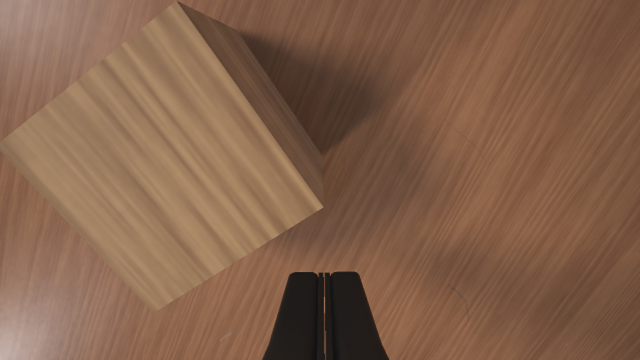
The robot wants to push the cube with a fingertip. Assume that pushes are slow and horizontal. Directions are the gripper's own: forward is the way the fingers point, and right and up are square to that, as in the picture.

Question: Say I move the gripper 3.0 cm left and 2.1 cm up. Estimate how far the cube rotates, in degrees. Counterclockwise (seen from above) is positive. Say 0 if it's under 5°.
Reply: -18
